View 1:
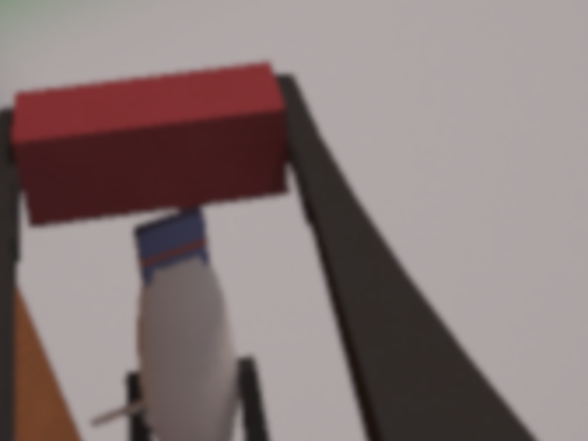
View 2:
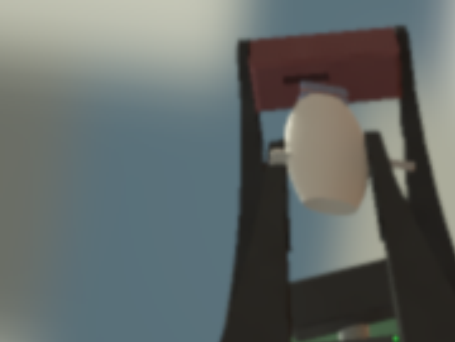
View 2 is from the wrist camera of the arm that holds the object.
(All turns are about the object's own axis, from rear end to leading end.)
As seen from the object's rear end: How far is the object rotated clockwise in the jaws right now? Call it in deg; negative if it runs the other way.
16

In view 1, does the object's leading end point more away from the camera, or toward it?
Toward
